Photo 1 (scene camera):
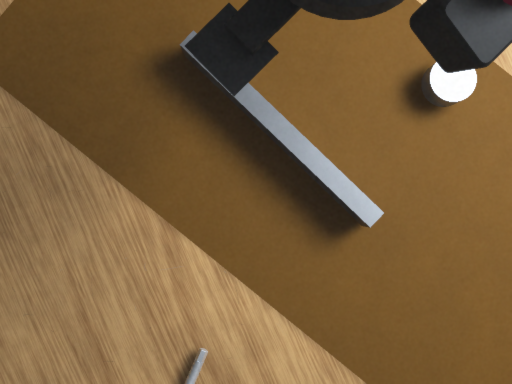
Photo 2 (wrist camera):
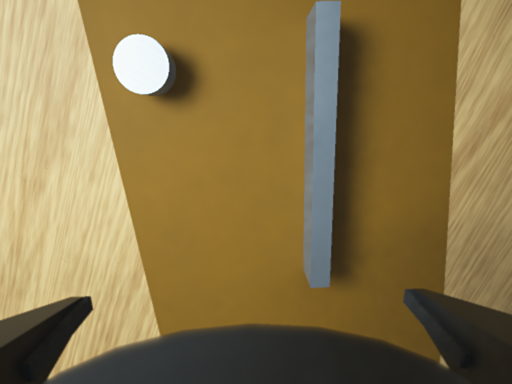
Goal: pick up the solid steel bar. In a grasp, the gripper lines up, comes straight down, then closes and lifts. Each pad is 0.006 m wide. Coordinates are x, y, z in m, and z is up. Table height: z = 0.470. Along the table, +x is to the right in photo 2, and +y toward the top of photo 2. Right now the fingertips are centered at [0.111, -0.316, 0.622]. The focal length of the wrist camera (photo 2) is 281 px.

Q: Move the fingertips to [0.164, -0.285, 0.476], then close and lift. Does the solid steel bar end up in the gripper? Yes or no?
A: Yes
